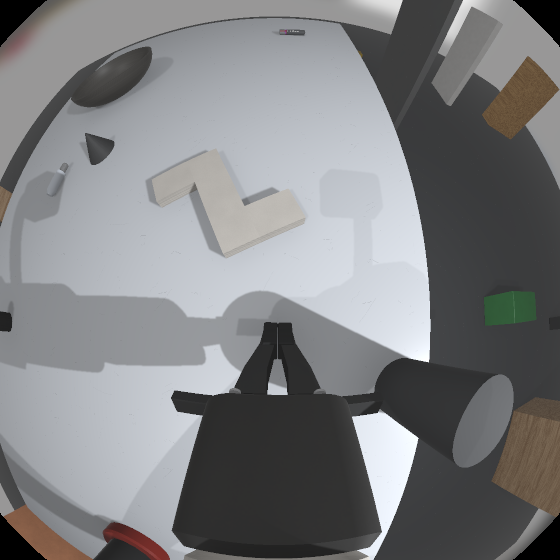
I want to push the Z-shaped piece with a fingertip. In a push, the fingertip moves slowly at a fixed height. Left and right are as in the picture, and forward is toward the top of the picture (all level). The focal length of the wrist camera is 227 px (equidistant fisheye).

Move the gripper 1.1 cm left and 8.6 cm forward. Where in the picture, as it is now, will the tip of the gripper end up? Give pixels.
(264, 214)

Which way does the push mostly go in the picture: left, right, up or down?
up

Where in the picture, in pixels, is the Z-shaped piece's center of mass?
(219, 196)

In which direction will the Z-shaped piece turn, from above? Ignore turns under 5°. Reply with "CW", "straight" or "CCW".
CCW

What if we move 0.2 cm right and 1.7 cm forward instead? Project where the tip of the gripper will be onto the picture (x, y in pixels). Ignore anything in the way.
(280, 305)

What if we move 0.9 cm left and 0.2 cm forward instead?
(264, 326)

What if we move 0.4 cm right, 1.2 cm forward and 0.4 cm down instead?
(283, 312)

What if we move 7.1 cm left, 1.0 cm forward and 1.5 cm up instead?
(171, 312)
